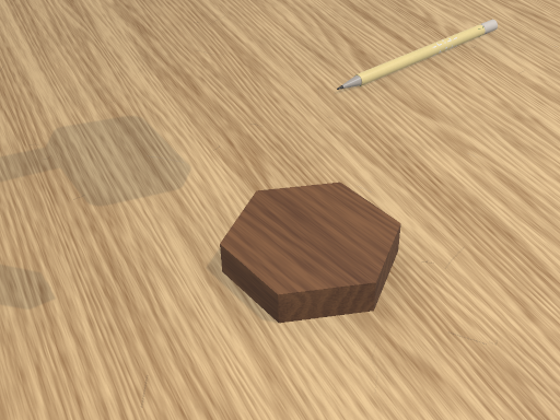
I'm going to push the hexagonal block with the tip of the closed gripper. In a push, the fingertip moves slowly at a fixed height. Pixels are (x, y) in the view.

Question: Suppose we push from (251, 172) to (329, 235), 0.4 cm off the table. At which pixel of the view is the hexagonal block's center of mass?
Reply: (311, 247)

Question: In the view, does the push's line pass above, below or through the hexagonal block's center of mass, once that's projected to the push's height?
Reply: Above it

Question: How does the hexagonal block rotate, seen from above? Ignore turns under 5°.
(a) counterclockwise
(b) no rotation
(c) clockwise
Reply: c
